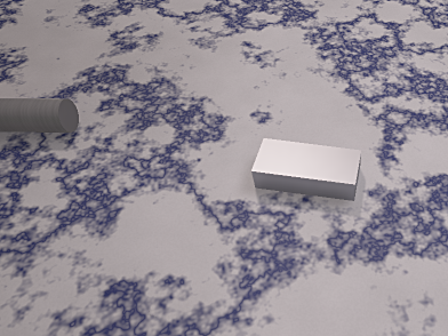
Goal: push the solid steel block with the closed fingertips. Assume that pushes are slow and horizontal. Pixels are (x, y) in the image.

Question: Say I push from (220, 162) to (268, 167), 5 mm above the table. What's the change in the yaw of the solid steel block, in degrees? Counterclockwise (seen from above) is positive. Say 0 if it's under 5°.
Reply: 0
